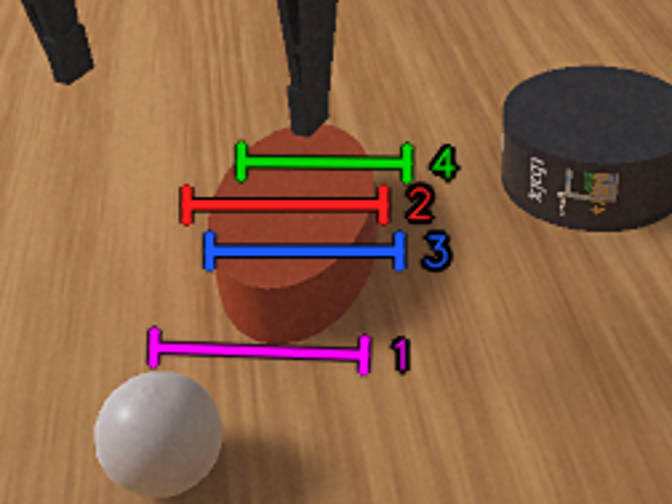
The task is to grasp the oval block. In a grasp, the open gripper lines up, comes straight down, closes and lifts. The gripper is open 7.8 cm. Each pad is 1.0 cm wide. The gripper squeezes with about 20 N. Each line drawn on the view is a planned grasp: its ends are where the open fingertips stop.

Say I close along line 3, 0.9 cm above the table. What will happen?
It's held firmly, and lifts cleanly.
